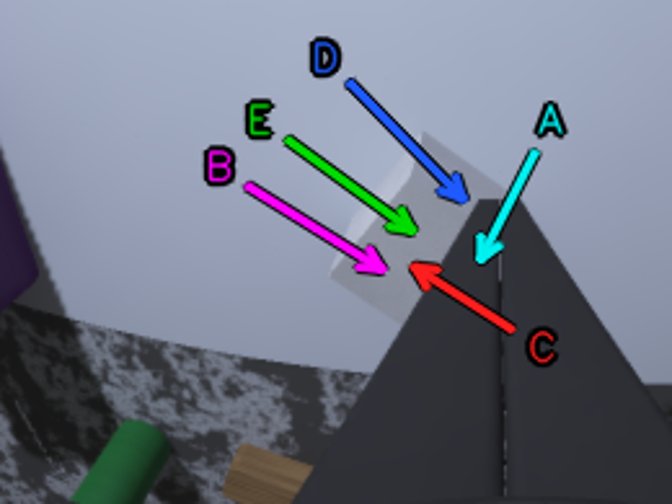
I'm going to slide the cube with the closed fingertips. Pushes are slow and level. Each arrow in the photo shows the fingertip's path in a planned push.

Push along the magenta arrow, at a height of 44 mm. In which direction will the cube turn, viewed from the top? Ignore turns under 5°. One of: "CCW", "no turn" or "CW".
CCW
